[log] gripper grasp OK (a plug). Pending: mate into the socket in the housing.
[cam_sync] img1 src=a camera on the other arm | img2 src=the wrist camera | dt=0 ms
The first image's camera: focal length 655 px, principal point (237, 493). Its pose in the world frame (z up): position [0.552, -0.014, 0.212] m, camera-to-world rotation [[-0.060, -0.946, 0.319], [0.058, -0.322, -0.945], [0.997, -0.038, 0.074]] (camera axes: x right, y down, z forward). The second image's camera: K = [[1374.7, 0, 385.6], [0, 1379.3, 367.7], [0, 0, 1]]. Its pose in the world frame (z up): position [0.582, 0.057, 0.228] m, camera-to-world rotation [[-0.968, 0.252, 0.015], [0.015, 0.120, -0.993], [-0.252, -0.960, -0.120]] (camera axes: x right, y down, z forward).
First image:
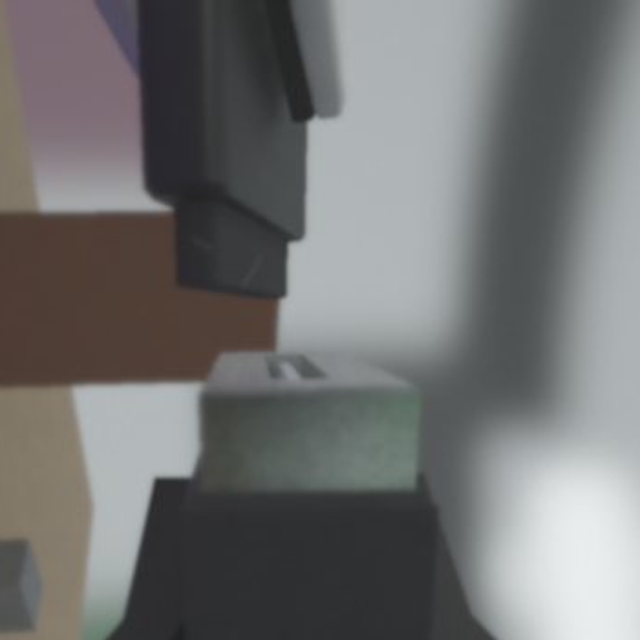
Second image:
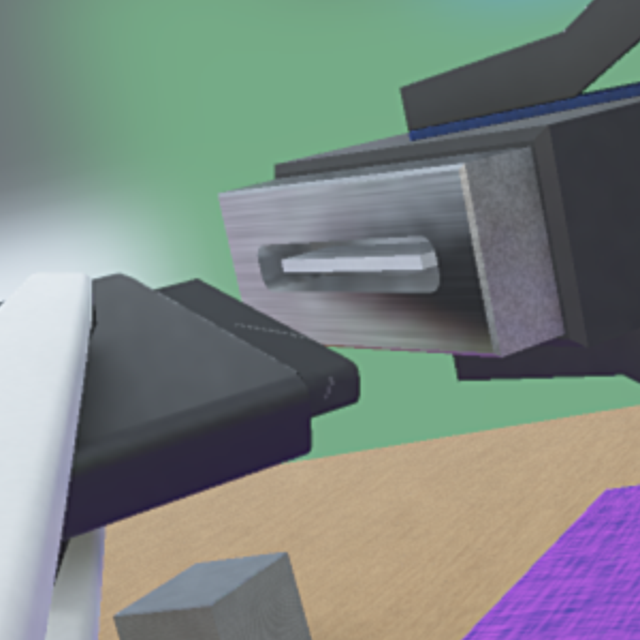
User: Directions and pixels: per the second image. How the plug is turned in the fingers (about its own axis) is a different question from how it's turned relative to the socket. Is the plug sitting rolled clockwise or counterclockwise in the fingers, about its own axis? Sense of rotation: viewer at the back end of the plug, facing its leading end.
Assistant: Counterclockwise
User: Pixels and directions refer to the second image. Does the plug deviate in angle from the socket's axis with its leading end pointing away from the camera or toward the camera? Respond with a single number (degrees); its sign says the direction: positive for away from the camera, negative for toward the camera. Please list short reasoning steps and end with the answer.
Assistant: If it were straight, the plug would be seen about 61° from end-on
It's seen about 62° from end-on
Its back end leans 62 - 61 = 1° away from the camera, so its leading end points toward the camera
=> -1
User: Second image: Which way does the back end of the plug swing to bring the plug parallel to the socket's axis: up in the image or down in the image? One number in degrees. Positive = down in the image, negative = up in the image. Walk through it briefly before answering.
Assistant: Leading end at (272, 335)
10 mm back along its center line: (177, 363)
If it were straight, that would be at (179, 365)
The difference has a component of 2.3 px up in the image
At about 11.2 px/mm, that's 2.3 / 11.2 = 0.2 mm
Its back end leans asin(0.2 / 10) = 1° that way, so its leading end points down in the image
=> 1
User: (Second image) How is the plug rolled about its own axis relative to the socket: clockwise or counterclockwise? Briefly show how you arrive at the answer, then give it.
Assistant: Across its leading end, its midline runs from (270, 315) to (273, 356)
Matched to the socket, that would run from (267, 314) to (276, 357)
So it's rolled about 16° clockwise
=> Clockwise
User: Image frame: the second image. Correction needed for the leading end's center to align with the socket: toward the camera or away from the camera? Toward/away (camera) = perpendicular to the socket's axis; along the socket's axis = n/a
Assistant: Toward
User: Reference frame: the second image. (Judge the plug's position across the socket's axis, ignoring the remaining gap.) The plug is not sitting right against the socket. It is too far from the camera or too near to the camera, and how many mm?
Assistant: Too far from the camera, by 3.7 mm.
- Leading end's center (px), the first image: (241, 293)
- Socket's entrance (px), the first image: (290, 364)
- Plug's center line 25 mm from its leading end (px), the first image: (241, 18)
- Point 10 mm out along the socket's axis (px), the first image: (290, 261)
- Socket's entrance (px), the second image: (340, 266)
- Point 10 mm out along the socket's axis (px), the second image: (250, 293)
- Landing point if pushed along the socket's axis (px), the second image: (333, 316)
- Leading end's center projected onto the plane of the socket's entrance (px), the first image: (242, 362)
